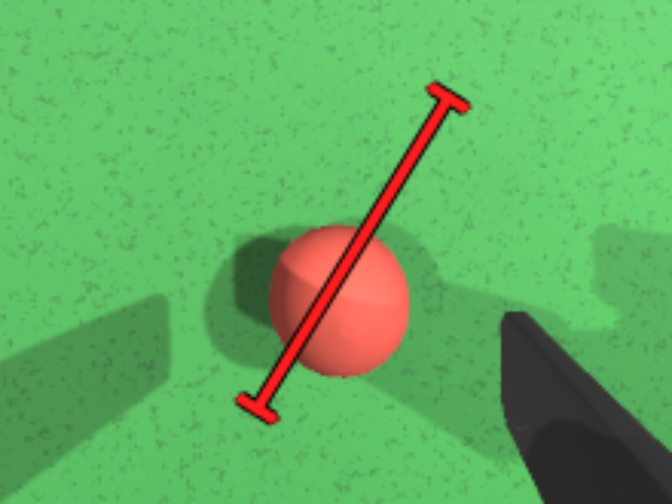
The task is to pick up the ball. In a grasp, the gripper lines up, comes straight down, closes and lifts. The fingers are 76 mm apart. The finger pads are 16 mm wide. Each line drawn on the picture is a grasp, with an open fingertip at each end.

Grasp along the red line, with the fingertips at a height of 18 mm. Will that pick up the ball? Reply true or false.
true
